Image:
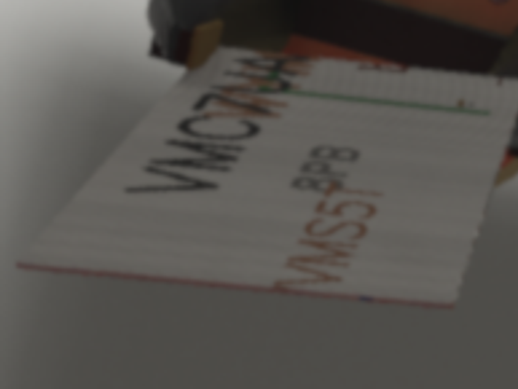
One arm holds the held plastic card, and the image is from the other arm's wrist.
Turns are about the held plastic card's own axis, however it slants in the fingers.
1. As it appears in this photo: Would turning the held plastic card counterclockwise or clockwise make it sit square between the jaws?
clockwise
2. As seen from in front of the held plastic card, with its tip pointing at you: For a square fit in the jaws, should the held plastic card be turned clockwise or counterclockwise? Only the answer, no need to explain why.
clockwise
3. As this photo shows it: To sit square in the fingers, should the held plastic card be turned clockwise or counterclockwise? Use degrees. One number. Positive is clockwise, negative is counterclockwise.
10.3
